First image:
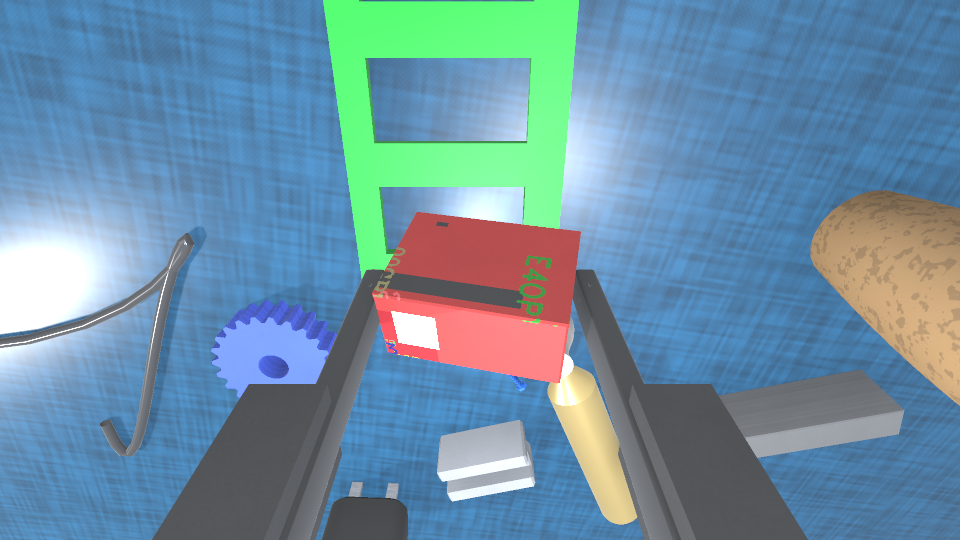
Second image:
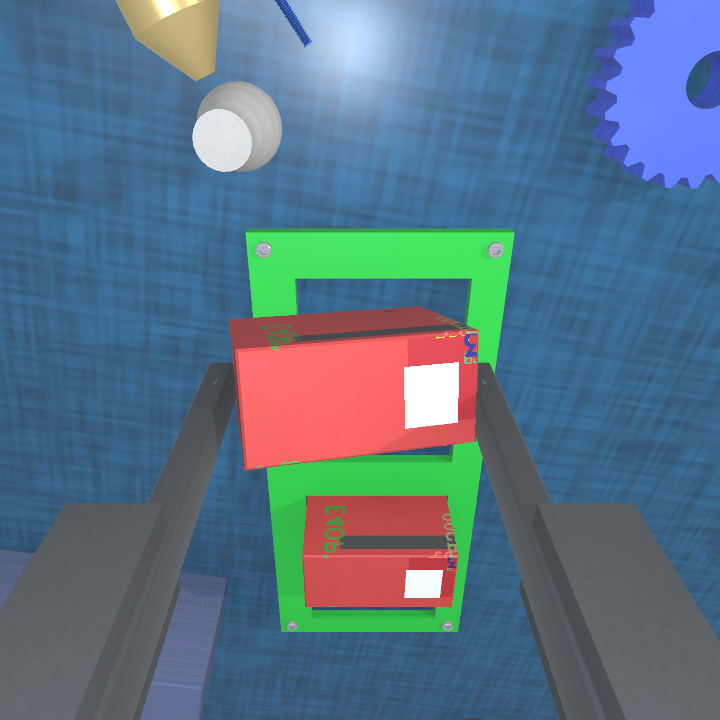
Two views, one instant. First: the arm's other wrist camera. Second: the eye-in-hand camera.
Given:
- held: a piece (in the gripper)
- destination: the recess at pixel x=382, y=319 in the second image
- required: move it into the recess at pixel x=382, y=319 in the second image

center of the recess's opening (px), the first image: (453, 221)
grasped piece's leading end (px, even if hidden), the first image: (496, 251)
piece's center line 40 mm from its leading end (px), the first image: (469, 337)
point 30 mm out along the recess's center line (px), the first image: (448, 254)
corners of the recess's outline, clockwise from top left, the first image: (378, 187), (525, 187), (522, 253), (386, 253)
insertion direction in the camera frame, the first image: [0.00, -0.48, 0.88]
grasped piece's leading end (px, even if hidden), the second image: (329, 359)
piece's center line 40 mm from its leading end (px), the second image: (362, 397)
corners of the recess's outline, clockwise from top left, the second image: (294, 278), (472, 278), (463, 357), (298, 357)
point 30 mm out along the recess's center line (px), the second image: (387, 362)
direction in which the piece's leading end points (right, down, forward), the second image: [-0.23, -0.23, 0.95]
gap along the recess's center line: 28 mm
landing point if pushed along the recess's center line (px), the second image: (332, 319)
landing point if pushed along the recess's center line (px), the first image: (494, 221)
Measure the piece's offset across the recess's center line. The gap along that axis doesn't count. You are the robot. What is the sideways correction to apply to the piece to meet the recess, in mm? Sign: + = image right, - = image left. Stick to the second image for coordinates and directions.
+17 mm
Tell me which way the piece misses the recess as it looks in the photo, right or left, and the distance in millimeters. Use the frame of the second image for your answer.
Left, 17 millimeters
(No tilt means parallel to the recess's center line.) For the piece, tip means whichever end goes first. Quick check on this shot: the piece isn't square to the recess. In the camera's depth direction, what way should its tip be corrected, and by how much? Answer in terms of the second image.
Toward the camera, 15°
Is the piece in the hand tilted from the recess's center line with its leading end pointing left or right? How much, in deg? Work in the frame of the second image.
left, 14°
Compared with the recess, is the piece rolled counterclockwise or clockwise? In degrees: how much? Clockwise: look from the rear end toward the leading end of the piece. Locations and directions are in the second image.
0°
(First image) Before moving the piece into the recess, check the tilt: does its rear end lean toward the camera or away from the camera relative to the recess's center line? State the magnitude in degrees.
away, 16°
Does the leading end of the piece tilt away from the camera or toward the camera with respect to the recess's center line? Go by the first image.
toward
